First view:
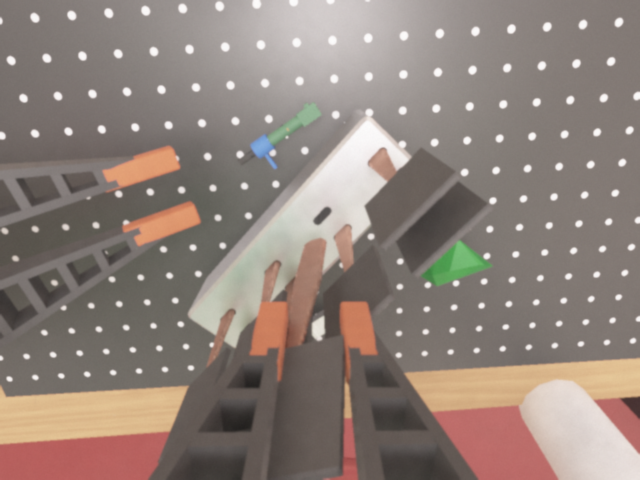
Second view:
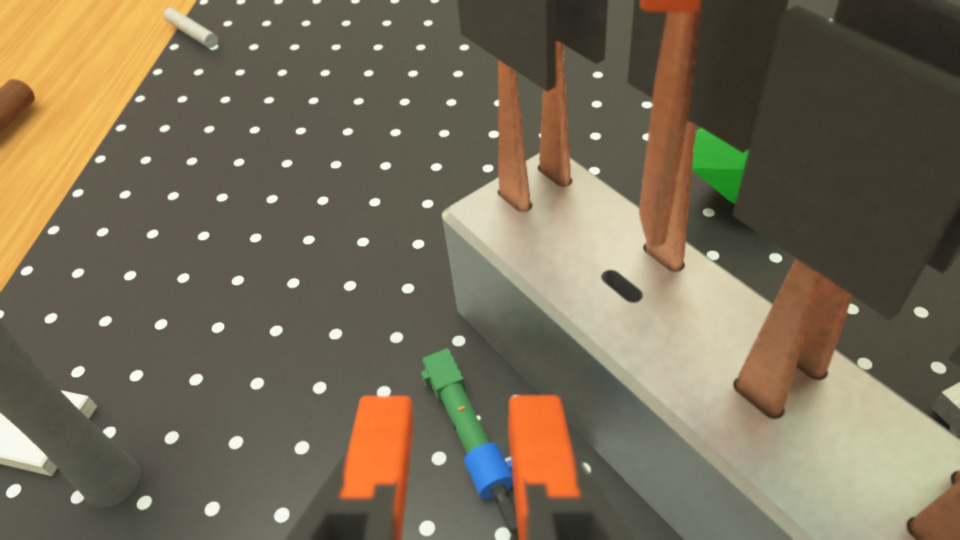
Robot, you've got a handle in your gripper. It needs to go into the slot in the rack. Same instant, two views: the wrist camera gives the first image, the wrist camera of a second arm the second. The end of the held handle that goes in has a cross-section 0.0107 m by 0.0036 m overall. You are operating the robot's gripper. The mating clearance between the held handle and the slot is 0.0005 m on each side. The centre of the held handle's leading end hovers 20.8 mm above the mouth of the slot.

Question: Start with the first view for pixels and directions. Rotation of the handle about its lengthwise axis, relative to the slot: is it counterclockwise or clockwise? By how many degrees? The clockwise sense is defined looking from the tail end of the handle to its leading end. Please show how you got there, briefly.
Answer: Across its leading end, its midline runs from (309, 242) to (322, 239)
Matched to the slot, that would run from (311, 245) to (320, 236)
So it's rolled about 30° clockwise
Final answer: clockwise, 30°
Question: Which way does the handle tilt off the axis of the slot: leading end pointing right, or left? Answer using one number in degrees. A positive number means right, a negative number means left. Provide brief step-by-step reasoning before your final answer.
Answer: Leading end at (316, 241)
50 mm back along its center line: (304, 298)
If it were straight, that would be at (316, 298)
The difference has a component of 12.5 px left
At about 2.93 px/mm, that's 12.5 / 2.93 = 4.3 mm
Its tail end leans asin(4.3 / 50) = 5° that way, so its leading end points right
Final answer: 5
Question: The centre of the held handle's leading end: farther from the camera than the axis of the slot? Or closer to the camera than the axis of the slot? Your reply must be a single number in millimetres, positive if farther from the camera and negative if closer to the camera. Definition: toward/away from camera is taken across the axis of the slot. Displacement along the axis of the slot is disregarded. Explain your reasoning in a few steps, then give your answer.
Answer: The first view: leading end at (316, 241), slot at (322, 216)
The second view: leading end at (650, 237), slot at (621, 285)
Let g be the gap along the axis, d the offset away from the first view's camera, and s the offset to the right in the first view
s ≈ -3.4 mm
In the first view it looks 11.3 mm out along the axis: 0.33 g + 0.94 d + 0.02 s = 11.3
In the second view it looks 10.7 mm out along the axis: 0.64 g + 0.03 d + 0.77 s = 10.7
Solving: g = 20.6 mm, d = 4.9 mm
Final answer: 4.9
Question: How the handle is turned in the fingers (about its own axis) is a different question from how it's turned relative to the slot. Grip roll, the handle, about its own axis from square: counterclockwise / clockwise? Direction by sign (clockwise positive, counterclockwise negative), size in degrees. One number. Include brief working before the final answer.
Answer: Across its leading end, its midline runs from (309, 242) to (322, 239)
Square in the fingers, that would run from (309, 240) to (323, 241)
So it's rolled about 19° counterclockwise
Final answer: -19
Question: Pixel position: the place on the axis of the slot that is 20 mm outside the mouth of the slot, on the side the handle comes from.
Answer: (323, 230)
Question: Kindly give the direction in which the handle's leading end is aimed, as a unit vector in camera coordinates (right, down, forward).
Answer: [0.06, -0.38, 0.92]
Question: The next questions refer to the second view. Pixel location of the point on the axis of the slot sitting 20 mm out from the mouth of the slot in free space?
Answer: (627, 226)
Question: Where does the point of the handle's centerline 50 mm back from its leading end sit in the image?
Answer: (680, 39)
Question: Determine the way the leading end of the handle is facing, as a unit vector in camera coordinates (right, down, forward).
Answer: [0.09, 0.58, 0.81]
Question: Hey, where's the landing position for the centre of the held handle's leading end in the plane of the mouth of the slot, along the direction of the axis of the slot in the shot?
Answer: (642, 298)
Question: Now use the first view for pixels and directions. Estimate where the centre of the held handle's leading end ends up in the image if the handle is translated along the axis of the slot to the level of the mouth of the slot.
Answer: (315, 225)
